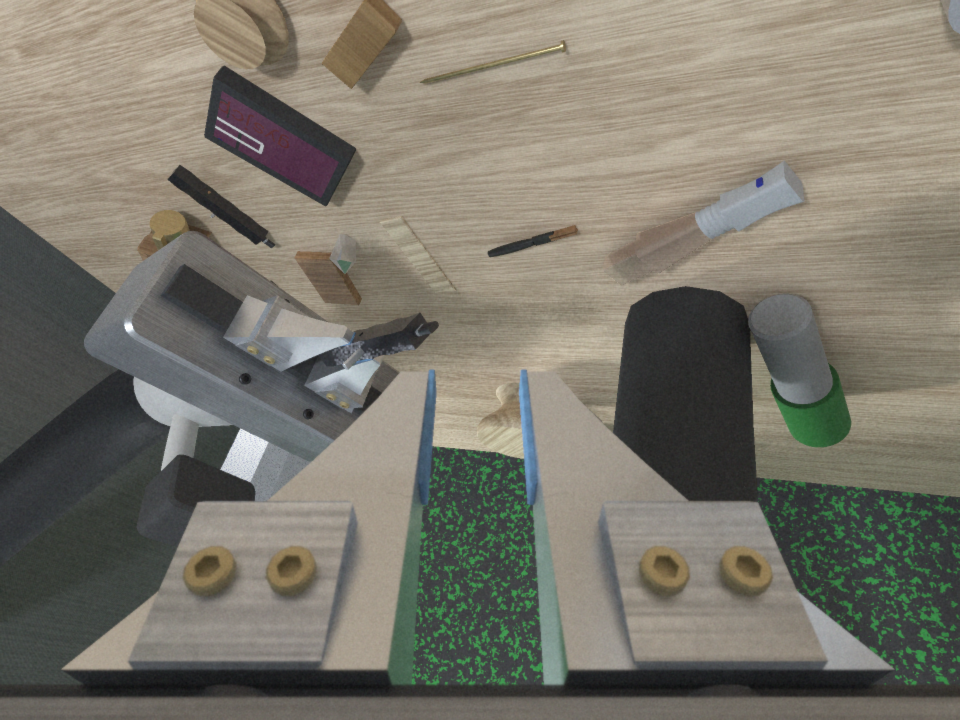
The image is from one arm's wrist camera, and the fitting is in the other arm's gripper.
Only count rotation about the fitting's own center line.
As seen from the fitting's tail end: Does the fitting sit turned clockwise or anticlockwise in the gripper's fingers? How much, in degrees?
20° anticlockwise

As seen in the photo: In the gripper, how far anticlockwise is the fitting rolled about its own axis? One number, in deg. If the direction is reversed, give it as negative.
-20
